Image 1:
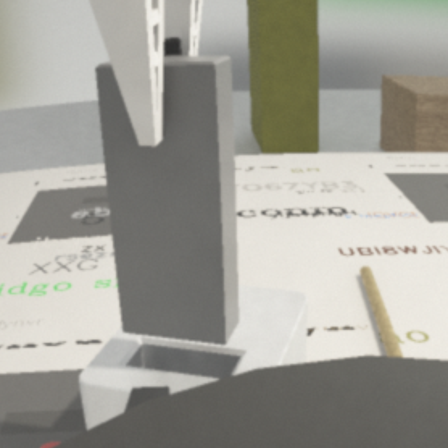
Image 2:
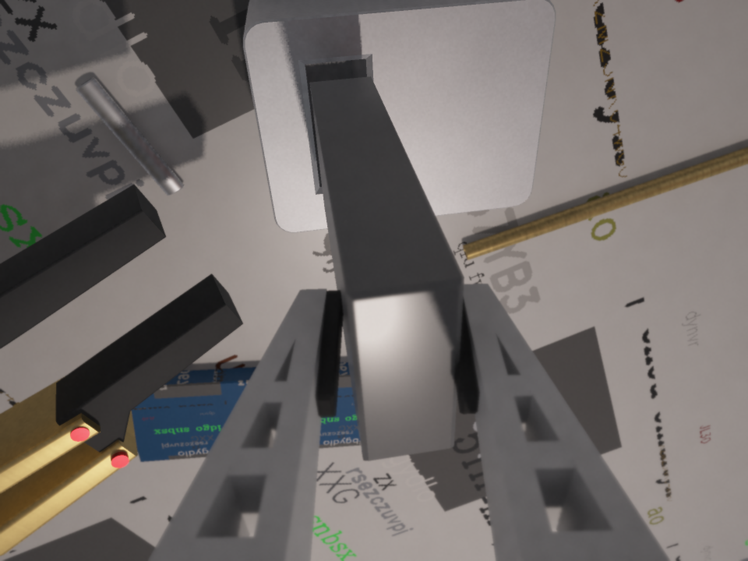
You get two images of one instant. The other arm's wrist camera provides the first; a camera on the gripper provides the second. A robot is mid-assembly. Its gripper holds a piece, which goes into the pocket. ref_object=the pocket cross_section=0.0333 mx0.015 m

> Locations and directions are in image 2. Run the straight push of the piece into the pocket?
Yes. It's lined up and straight, so push it straight in.
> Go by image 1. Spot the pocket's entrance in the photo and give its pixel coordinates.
[182, 357]
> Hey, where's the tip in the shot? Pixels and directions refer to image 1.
[181, 329]
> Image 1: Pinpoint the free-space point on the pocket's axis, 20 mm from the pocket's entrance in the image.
[178, 298]
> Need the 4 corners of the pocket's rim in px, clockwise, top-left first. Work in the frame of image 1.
[142, 339], [241, 352], [227, 377], [123, 363]
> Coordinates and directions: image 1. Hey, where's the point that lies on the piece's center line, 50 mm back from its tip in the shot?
[170, 167]
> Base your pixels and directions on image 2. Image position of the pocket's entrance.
[341, 129]
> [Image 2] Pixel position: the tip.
[345, 144]
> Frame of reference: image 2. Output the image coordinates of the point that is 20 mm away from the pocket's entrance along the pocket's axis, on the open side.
[350, 161]
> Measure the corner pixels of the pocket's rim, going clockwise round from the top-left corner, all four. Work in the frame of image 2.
[305, 66], [366, 60], [373, 183], [320, 189]
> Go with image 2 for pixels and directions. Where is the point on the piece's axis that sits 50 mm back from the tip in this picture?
[375, 259]
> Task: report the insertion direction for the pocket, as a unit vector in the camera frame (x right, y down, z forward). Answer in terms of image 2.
[-0.15, -0.59, 0.79]
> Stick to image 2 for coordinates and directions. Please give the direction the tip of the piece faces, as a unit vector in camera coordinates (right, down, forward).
[-0.15, -0.59, 0.79]
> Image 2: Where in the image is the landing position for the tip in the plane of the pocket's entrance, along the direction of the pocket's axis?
[341, 129]
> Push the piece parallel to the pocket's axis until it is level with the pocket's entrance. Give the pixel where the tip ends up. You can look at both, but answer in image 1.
[183, 357]
